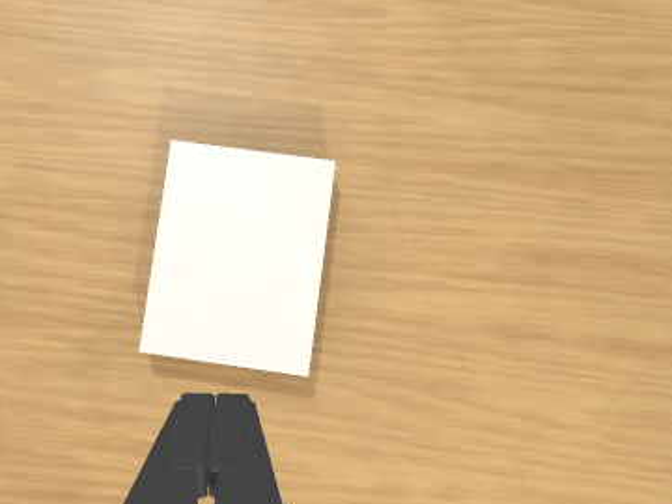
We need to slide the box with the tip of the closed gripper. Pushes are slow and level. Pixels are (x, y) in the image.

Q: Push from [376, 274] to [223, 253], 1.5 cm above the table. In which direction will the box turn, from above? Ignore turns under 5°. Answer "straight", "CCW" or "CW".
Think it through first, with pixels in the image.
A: In the image, it goes mostly left.
The center of mass is at [239, 256].
The push's line passes through the center of mass.
Pushing left, through the center of mass, slides it with almost no turn.
Answer: straight
